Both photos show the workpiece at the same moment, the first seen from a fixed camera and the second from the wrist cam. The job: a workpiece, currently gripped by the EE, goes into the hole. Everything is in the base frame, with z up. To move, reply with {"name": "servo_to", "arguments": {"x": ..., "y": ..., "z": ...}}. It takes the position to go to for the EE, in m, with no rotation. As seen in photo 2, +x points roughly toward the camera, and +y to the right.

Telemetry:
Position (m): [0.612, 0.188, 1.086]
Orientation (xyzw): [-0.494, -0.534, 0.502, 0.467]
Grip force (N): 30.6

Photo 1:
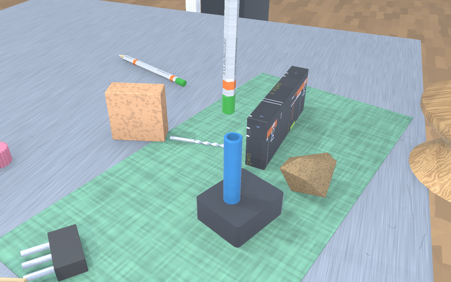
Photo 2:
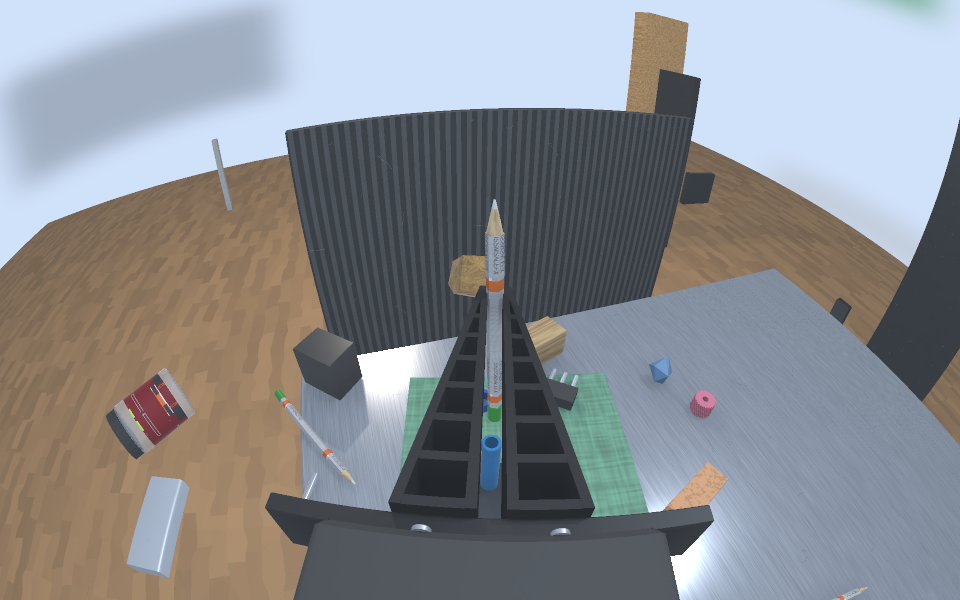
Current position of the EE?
[0.612, 0.188, 1.086]

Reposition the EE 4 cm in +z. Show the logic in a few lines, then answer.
Now at [0.612, 0.188, 1.086]
Move by [0.000, 0.000, 0.040]
x: 0.612 + 0.000 = 0.612
y: 0.188 + 0.000 = 0.188
z: 1.086 + 0.040 = 1.126
Final answer: {"name": "servo_to", "arguments": {"x": 0.612, "y": 0.188, "z": 1.126}}

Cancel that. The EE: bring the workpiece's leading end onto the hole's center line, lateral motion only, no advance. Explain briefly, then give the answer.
Now at [0.612, 0.188, 1.086]
Move by [0.005, -0.001, 0.000]
x: 0.612 + 0.005 = 0.617
y: 0.188 - 0.001 = 0.187
z: 1.086 + 0.000 = 1.086
Final answer: {"name": "servo_to", "arguments": {"x": 0.617, "y": 0.187, "z": 1.086}}
